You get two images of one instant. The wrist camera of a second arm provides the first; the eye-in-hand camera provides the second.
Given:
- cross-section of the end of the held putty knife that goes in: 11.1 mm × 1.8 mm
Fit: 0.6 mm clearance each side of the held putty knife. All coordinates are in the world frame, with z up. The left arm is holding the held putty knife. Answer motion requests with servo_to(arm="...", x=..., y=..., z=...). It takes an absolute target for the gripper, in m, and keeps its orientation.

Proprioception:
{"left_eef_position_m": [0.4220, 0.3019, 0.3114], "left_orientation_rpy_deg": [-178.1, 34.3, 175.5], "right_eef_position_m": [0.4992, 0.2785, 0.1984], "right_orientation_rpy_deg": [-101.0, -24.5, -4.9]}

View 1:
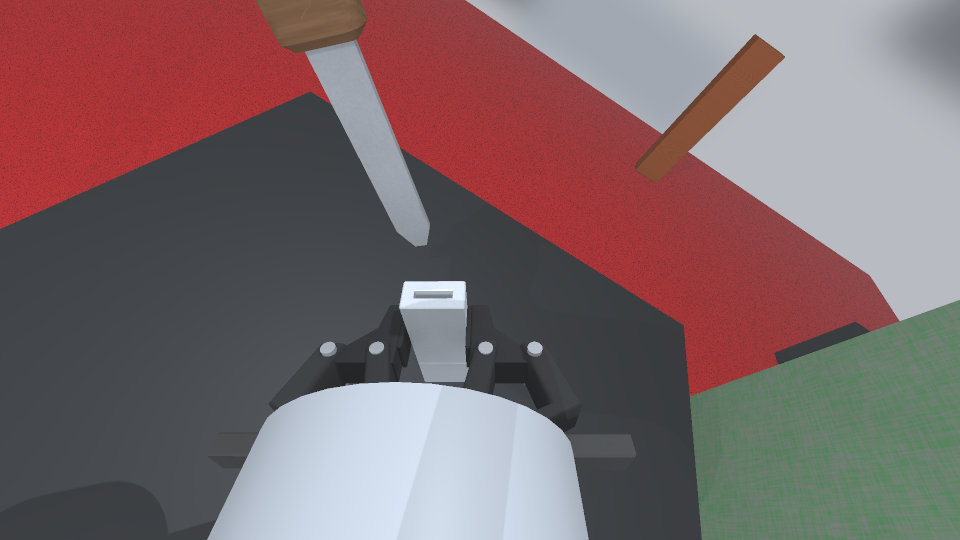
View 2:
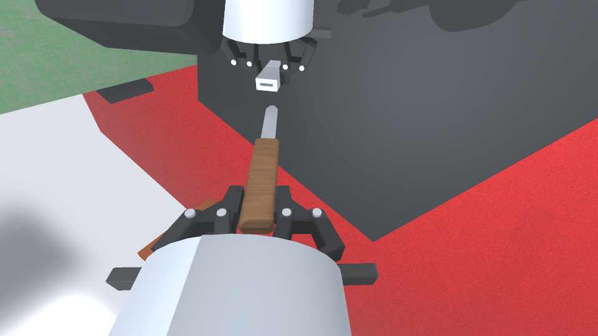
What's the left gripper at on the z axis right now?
0.3114 m
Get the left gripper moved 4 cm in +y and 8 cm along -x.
servo_to(arm="left", x=0.3420, y=0.3419, z=0.3114)
